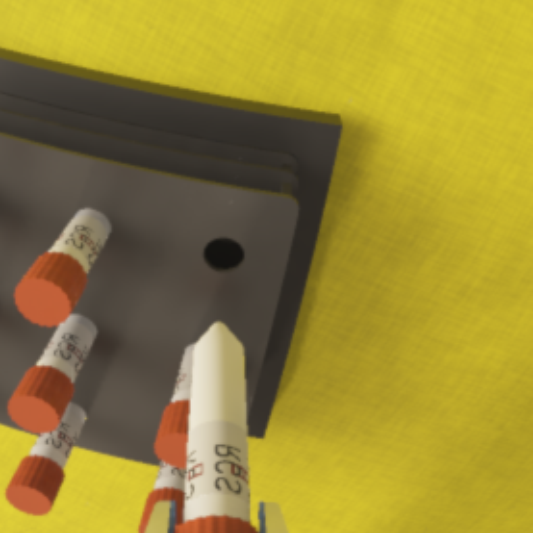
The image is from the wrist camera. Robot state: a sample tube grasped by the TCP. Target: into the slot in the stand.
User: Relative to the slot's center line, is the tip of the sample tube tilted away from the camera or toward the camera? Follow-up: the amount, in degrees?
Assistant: 3° toward
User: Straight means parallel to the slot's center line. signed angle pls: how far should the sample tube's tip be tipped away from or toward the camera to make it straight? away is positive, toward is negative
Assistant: +3°
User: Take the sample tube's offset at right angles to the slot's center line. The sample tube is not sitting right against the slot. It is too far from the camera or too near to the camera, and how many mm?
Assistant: Too far from the camera, by 1.2 mm.
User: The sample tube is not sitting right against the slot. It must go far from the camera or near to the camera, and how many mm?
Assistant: Near to the camera, by 1.2 mm.
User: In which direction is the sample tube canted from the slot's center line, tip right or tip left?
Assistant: left
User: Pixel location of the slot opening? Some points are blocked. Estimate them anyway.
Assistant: [223, 255]
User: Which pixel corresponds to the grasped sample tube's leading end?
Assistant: [218, 326]
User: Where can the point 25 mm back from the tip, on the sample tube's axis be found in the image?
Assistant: [218, 393]
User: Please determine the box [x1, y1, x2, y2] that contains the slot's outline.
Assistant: [203, 237, 244, 272]
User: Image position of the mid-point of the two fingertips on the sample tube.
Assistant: [217, 508]
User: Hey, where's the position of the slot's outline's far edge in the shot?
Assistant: [220, 272]
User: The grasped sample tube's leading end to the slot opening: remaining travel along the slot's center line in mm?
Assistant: 35.4 mm
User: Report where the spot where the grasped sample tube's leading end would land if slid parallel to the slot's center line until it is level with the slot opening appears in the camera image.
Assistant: [231, 260]
